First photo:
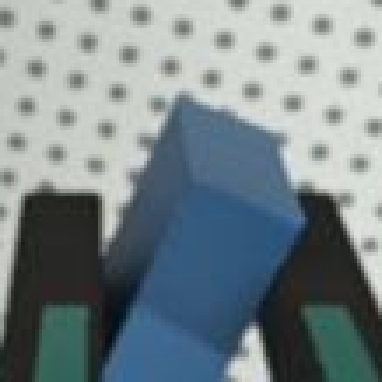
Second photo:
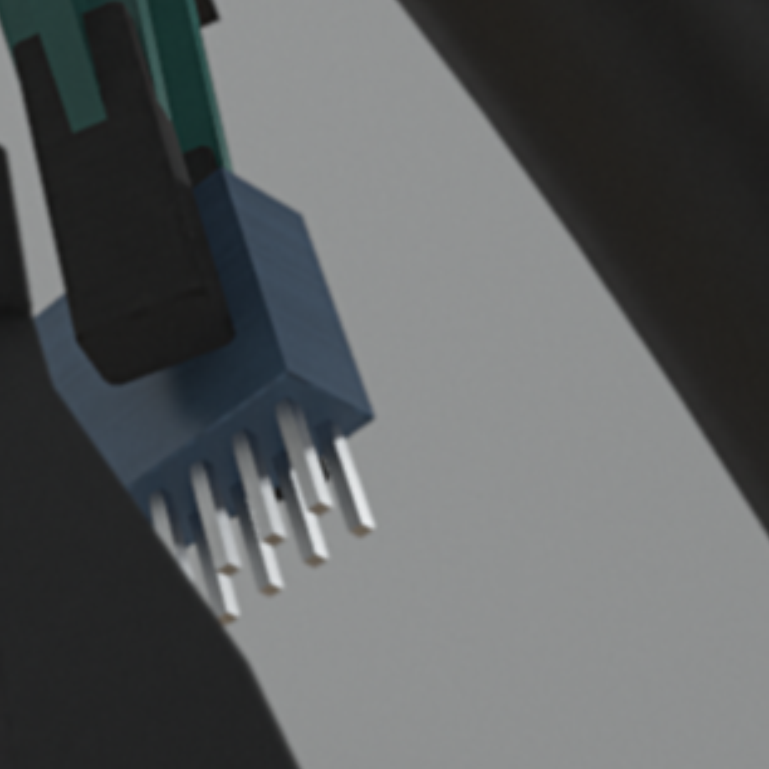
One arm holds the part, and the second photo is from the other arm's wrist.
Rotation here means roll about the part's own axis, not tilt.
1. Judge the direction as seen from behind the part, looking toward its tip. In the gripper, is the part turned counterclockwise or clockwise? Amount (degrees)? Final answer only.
clockwise, 22°

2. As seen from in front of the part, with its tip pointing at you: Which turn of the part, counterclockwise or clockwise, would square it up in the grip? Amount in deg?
clockwise, 22°
